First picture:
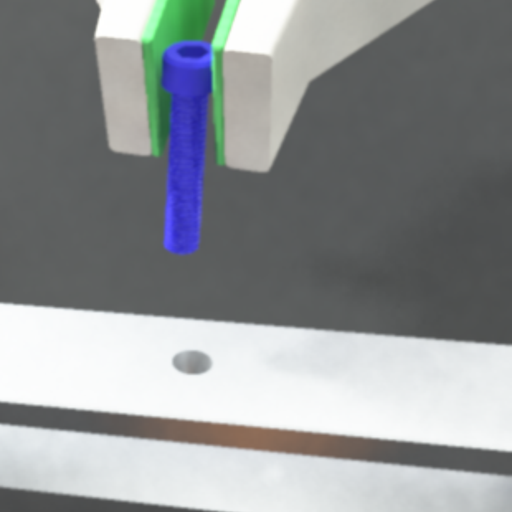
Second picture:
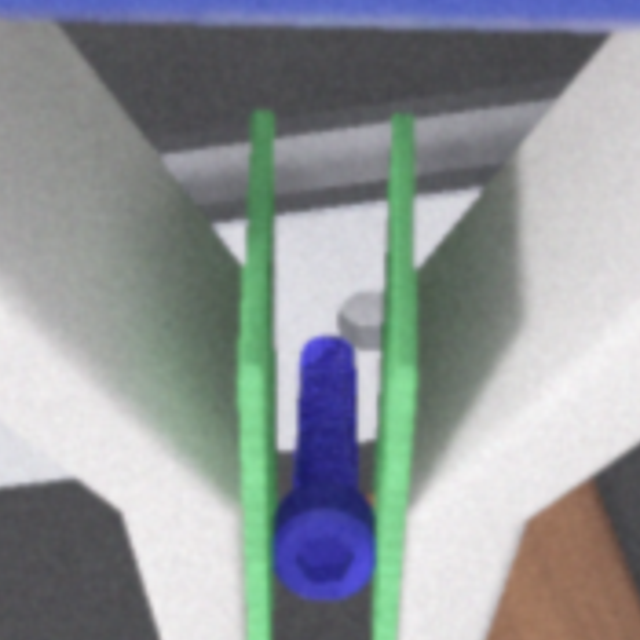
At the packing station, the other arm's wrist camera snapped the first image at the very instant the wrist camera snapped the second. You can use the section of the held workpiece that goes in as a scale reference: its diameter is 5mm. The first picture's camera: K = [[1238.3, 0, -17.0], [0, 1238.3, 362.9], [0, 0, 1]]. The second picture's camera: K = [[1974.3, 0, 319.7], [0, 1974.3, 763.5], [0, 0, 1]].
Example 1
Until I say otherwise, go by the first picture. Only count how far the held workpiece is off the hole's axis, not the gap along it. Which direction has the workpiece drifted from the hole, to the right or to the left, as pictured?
It has drifted to the left.
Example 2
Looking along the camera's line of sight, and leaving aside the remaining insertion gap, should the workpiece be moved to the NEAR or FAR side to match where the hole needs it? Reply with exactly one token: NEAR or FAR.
NEAR
